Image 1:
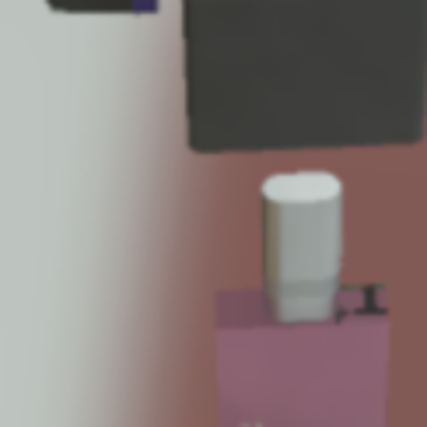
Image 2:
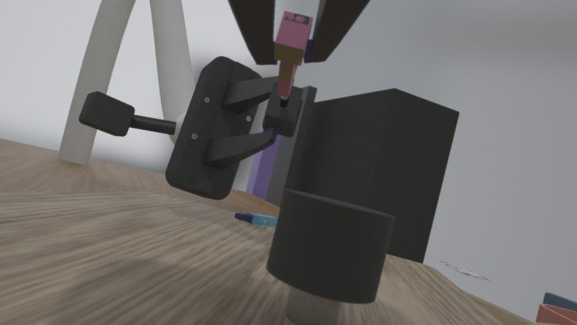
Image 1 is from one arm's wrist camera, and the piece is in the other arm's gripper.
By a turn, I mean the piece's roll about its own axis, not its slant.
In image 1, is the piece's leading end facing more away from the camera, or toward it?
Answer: toward
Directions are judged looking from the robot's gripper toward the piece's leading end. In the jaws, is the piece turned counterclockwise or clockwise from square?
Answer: clockwise
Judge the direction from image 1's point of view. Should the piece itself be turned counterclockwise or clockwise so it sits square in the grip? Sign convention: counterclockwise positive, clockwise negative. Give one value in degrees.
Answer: -19
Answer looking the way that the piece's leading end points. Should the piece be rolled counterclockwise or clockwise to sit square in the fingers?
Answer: counterclockwise
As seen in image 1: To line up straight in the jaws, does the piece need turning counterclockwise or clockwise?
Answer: clockwise
